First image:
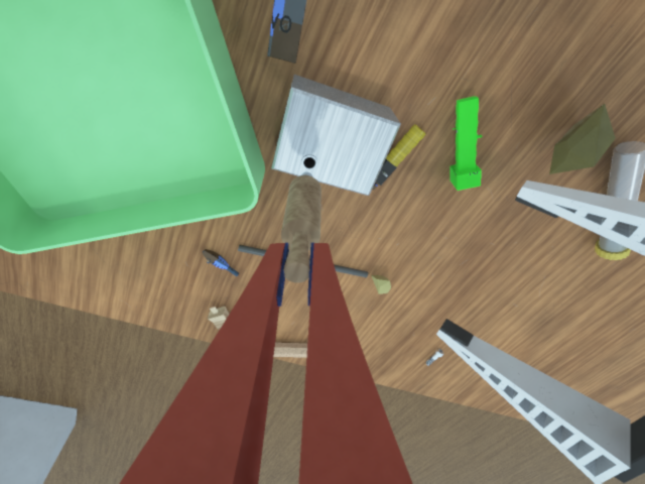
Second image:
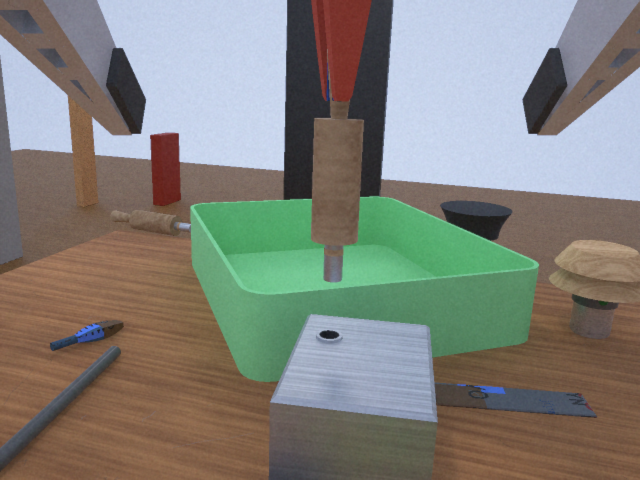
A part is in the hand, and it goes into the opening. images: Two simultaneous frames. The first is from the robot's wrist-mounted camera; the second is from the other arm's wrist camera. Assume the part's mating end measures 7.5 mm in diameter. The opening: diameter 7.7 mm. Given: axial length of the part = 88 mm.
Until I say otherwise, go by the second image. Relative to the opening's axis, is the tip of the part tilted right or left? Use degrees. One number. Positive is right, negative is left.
0
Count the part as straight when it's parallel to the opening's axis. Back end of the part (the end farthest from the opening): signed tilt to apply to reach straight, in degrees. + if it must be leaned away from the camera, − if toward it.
-2°
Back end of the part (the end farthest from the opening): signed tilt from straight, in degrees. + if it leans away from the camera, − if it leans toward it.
2°
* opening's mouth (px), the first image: [309, 163]
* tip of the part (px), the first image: [306, 177]
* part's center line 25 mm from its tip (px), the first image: [304, 197]
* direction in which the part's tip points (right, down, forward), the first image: [-0.01, -0.60, 0.80]
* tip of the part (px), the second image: [332, 279]
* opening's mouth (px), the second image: [329, 334]
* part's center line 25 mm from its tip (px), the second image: [335, 217]
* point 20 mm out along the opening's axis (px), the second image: [331, 288]
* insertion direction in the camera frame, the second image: [-0.04, 0.96, 0.27]
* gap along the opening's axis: 23 mm
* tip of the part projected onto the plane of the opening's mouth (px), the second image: [330, 332]
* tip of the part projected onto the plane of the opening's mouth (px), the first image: [307, 162]
